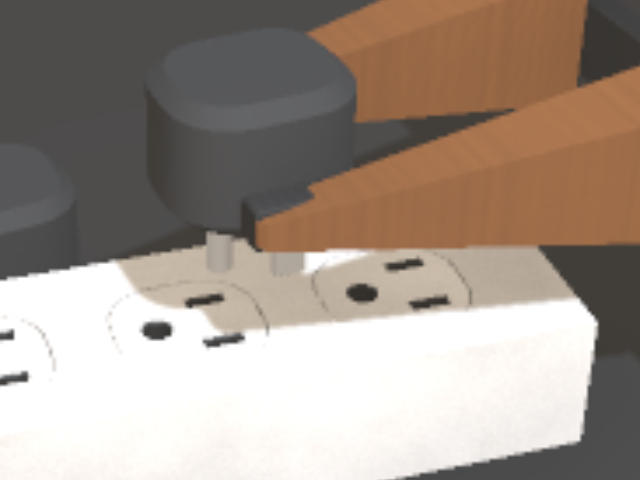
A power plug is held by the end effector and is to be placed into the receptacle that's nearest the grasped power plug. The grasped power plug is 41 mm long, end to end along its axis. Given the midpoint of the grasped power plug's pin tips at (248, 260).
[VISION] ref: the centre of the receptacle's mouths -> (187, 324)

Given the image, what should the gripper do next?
Roll the power plug 6 deg clockwise, as seen from its rear end. Move the power plug 1.12 cm to the left and 0.45 cm toward the viewer. Then slide it straight in.
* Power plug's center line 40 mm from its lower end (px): (251, 70)
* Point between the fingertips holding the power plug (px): (207, 172)
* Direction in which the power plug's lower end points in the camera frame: [0.02, 0.84, 0.54]
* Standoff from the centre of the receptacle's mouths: 1.14 cm
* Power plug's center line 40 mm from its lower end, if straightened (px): (251, 70)
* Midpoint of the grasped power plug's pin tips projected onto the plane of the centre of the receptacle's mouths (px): (247, 310)
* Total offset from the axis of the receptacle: 1.21 cm
